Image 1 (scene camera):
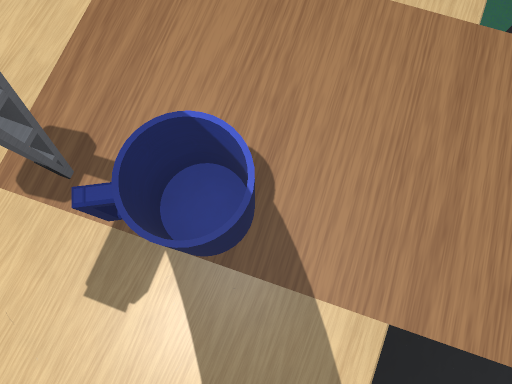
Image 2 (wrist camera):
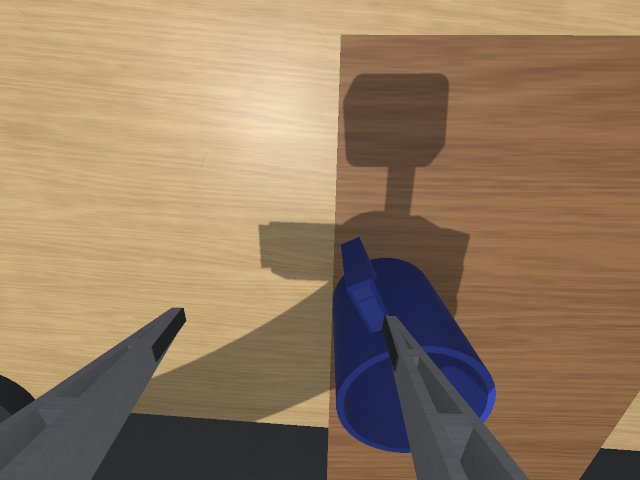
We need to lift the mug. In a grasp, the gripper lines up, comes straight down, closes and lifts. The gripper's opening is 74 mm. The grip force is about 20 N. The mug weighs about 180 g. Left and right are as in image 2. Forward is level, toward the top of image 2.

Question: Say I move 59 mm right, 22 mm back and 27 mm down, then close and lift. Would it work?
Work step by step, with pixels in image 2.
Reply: Open fingertips: (337, 317) and (488, 323)
Their height above the table: 59 mm
Way in: clear.
The fingers overlap it by 21 mm from their tips.
Width at the pads: 48 mm
Once gripped, the pads press on it head-on.
Weight: about 180 g
Center of mass: (388, 327), 27 mm horizontally from the middle of where it's gripped
The pads can hold that.
Answer: Yes
